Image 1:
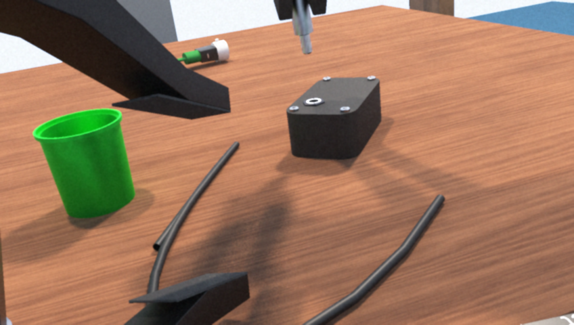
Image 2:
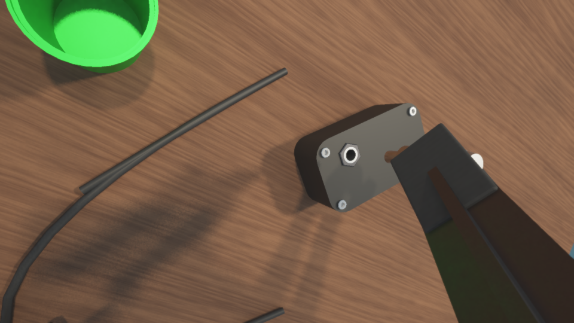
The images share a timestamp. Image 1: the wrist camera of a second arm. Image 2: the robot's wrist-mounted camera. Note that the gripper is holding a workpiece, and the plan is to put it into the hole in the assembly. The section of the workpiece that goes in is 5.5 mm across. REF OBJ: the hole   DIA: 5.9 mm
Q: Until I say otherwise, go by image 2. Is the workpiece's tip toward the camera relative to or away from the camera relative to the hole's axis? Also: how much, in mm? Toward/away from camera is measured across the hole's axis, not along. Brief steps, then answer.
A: Image 2: leading end at [388, 156], hole at [350, 155]
Image 1: leading end at [307, 53], hole at [313, 100]
Let g be the gap along the axis, d the offset away from image 2's camera, and s the offset downward in image 2
s ≈ -1.9 mm
In image 2 it looks 15.6 mm out along the axis: 0.58 g + 0.82 d + 0.01 s = 15.6
In image 1 it looks 25.3 mm out along the axis: 0.95 g + 0.18 d - 0.23 s = 25.3
Solving: g = 26.1 mm, d = 0.6 mm
Answer: 0.6 mm away

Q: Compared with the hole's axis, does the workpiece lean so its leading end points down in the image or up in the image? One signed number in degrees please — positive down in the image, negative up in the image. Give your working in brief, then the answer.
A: Leading end at [388, 156]
10 mm back along its center line: [404, 158]
If it were straight, that would be at [405, 159]
The difference has a component of 0.9 px up in the image
At about 2.53 px/mm, that's 0.9 / 2.53 = 0.4 mm
Its tail end leans asin(0.4 / 10) = 2° that way, so its leading end points down in the image
Answer: 2

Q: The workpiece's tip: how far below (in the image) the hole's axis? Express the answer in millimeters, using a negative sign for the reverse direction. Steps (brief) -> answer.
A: Leading end at [388, 156], hole at [350, 155]
Gap along the axis ≈ 25.9 mm
Pushed straight in, it lands at [352, 151]
Its miss has a component of 3.8 px up in the image
Scale that way ≈ 2.03 px/mm
Offset = 3.8 / 2.03 = 1.9 mm
Answer: -1.9
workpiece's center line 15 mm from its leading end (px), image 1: [302, 25]
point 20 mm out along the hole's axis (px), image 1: [309, 65]
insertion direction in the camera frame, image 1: [0.12, 0.91, 0.39]
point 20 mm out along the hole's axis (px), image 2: [377, 159]
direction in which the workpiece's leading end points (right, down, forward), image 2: [-0.35, -0.07, 0.93]
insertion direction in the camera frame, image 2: [-0.41, -0.11, 0.91]
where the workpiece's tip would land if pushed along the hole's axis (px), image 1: [312, 100]

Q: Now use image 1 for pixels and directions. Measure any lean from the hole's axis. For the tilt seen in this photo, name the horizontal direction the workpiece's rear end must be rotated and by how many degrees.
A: Right, 4°

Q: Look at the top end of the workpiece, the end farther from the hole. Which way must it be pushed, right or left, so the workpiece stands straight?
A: Right
